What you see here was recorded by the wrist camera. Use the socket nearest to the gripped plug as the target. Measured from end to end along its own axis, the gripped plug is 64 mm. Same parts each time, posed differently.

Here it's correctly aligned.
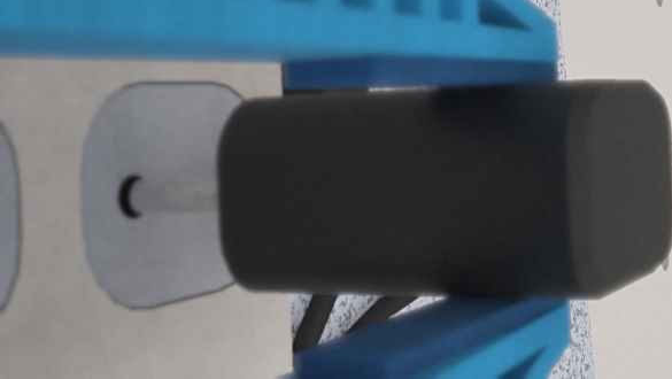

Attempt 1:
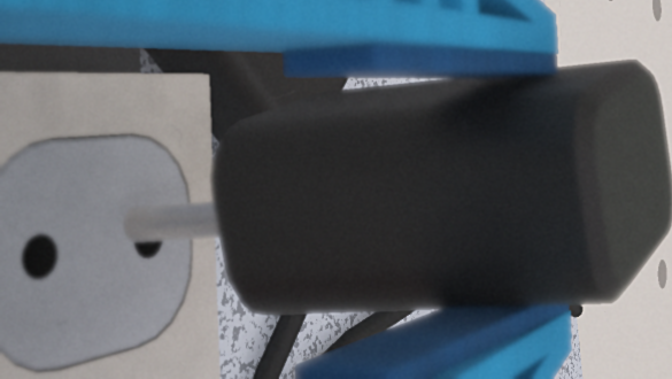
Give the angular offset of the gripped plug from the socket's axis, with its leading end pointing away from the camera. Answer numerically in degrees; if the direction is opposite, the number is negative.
-4
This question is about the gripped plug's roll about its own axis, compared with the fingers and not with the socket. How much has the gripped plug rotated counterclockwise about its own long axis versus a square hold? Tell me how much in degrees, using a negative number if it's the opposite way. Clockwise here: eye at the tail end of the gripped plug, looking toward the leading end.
10
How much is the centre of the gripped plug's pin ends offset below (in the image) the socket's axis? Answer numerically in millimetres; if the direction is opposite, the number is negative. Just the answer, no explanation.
-5.6
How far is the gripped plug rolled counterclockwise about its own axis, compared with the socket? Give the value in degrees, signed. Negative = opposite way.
10
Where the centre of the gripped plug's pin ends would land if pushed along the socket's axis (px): (120, 205)

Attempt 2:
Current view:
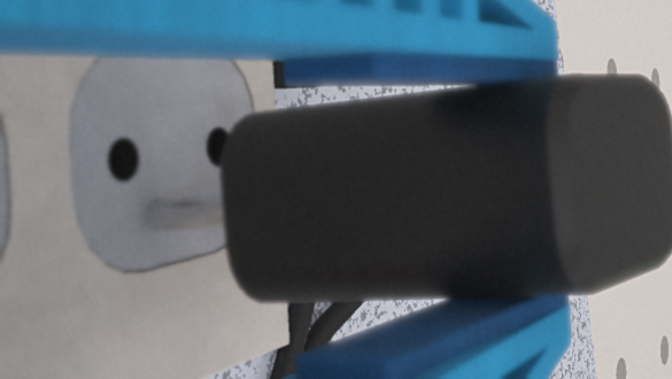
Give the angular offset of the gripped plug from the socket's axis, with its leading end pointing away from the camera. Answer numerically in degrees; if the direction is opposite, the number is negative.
5
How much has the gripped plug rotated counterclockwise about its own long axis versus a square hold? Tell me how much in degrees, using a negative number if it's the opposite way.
0
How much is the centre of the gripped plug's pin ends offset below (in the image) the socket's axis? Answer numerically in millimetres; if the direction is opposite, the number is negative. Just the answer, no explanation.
7.6
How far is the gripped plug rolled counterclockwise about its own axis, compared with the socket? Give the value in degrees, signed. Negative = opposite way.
-2
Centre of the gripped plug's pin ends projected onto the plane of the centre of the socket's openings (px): (201, 207)

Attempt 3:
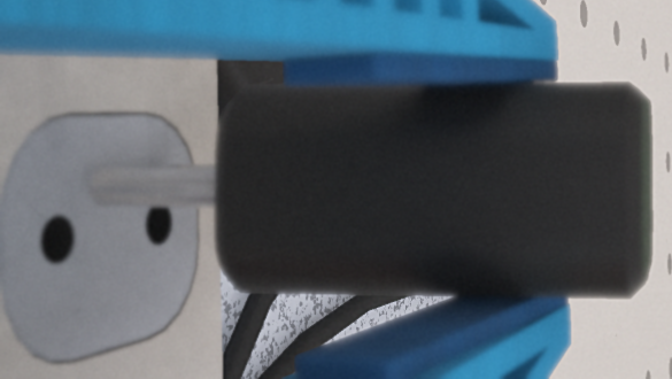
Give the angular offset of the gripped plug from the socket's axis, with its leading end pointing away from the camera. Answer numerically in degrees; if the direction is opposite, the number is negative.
-11
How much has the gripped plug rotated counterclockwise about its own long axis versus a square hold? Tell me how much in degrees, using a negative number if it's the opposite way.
-1
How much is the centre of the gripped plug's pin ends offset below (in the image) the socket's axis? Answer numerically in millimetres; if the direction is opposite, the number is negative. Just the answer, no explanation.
-5.8
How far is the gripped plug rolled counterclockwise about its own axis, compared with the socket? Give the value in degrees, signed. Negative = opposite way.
-1
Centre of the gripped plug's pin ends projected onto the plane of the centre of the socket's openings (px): (114, 184)
